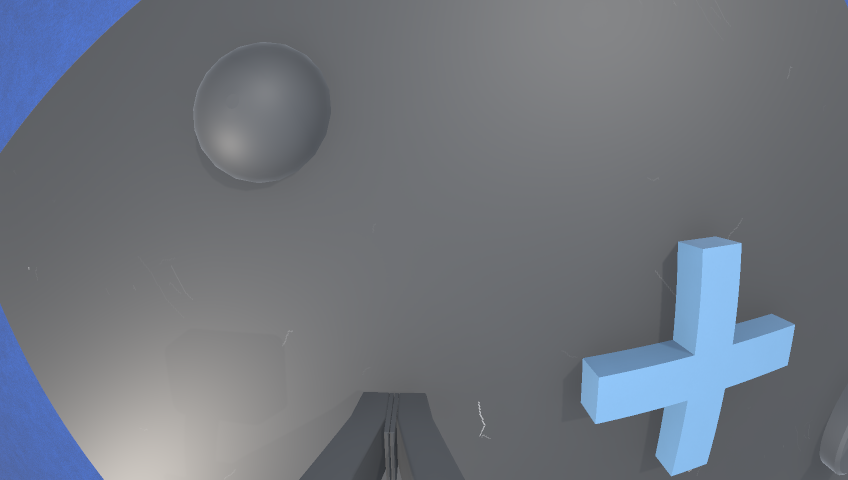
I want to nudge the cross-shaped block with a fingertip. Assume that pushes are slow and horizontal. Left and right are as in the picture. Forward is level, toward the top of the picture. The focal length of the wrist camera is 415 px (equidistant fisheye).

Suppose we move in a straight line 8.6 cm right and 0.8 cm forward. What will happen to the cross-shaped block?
It slides along with almost no turn.
